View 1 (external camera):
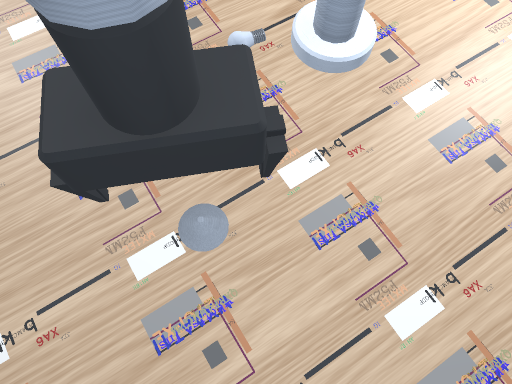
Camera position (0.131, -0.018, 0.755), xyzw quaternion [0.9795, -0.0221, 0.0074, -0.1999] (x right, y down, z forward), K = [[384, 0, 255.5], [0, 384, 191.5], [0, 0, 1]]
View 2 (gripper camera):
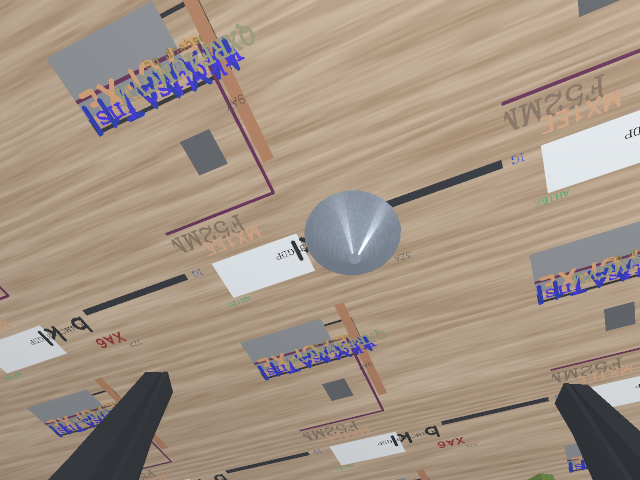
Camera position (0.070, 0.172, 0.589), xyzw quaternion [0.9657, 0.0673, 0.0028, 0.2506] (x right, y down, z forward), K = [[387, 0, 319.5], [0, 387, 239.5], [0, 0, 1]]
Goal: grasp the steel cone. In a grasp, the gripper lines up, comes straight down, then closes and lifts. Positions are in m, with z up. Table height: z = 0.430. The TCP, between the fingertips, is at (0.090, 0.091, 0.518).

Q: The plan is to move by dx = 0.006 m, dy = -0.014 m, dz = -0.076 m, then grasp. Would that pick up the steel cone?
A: No

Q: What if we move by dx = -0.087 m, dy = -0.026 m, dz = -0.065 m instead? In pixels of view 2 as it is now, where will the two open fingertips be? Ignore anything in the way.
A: (28, 278) and (260, 284)

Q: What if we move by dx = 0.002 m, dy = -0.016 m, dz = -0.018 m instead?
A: (199, 372) and (514, 381)
